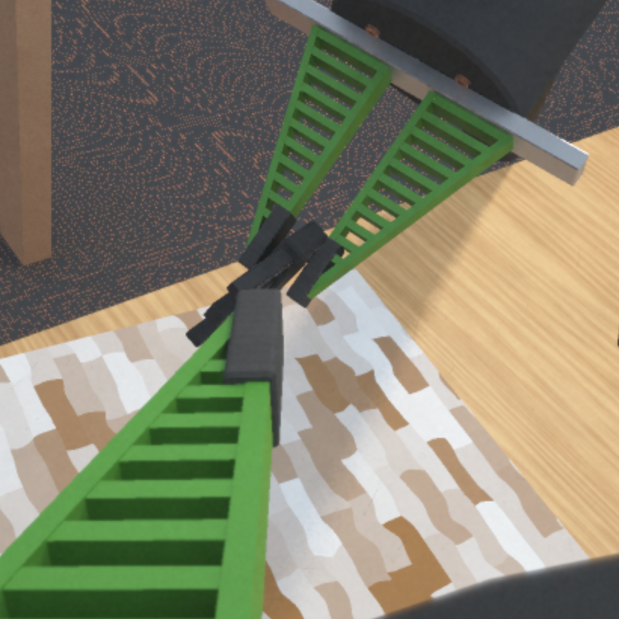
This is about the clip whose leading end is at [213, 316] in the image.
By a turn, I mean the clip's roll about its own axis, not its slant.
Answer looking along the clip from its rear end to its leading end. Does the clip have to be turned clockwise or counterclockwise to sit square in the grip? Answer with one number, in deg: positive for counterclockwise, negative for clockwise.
-18
